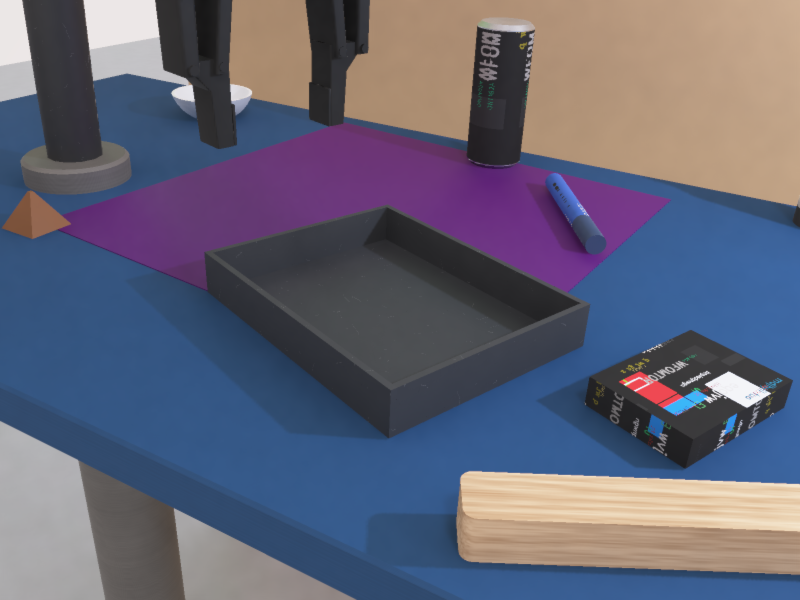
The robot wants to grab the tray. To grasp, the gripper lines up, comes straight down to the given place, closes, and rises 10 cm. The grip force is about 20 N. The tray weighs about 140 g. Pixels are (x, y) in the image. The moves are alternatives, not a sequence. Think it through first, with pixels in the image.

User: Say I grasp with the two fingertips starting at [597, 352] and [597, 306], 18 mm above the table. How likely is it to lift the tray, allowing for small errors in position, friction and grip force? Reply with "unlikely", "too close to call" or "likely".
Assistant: Way in: clear.
The fingers overlap it by 11 mm from their tips.
They only catch its edge, so the first finger pushes it aside.
Answer: unlikely

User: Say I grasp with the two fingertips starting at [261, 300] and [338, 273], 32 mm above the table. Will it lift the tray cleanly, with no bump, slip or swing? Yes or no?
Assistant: Way in: clear.
Between the pads: nothing. They close 3 mm short of it.
Answer: No

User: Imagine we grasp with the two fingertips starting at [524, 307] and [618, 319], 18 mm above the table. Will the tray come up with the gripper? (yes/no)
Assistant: Way in: clear.
The fingers overlap it by 11 mm from their tips.
Width at the pads: 22 mm
Once gripped, the pads press on it about 15° from head-on.
Weight: about 140 g
Center of mass: [387, 306], 112 mm horizontally from the middle of where it's gripped
The pads can hold that.
Answer: yes
